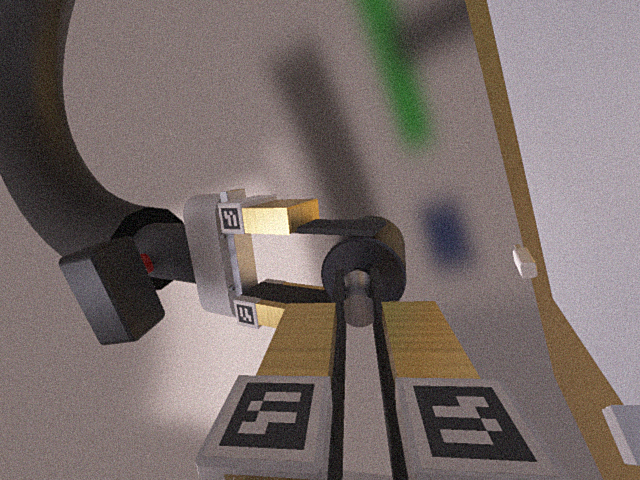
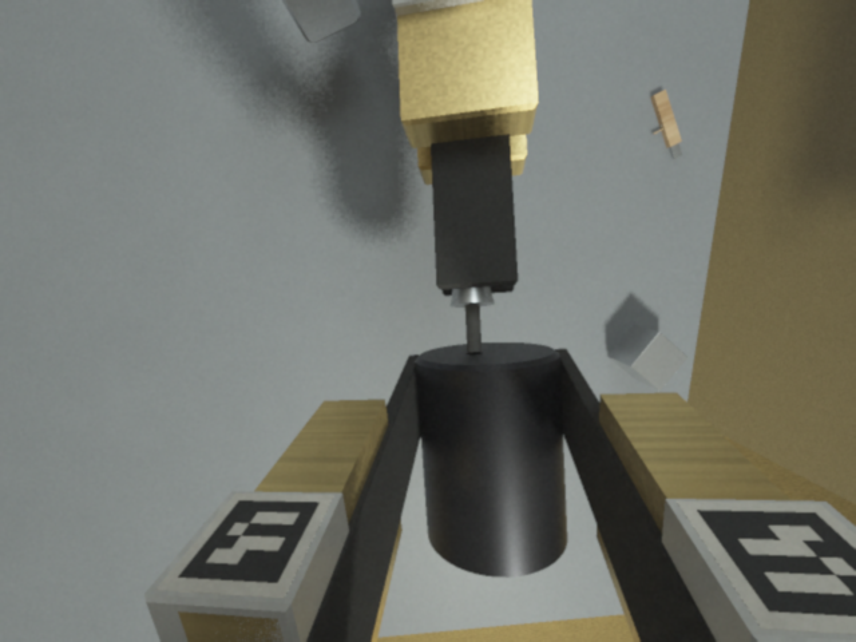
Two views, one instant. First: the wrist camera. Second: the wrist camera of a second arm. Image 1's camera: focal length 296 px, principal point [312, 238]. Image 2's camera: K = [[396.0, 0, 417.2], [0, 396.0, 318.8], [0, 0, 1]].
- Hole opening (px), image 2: [474, 353]
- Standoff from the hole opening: 0.4 mm
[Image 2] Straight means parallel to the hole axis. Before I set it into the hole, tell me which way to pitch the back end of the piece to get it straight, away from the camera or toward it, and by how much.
Toward the camera by 8.9°
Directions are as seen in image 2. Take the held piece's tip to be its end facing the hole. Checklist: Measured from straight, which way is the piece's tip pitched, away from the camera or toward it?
The tip is pitched 8.9° toward the camera.
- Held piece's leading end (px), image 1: [356, 273]
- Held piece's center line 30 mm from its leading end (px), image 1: [358, 302]
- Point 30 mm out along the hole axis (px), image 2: [468, 246]
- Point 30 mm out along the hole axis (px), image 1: [346, 301]
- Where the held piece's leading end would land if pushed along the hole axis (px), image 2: [474, 353]
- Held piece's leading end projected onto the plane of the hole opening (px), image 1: [357, 272]
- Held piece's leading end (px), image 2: [474, 351]
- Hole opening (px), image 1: [357, 272]
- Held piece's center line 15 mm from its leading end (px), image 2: [472, 299]
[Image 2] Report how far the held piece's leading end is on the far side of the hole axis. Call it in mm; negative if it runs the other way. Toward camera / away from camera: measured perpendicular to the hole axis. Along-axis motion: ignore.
0.0
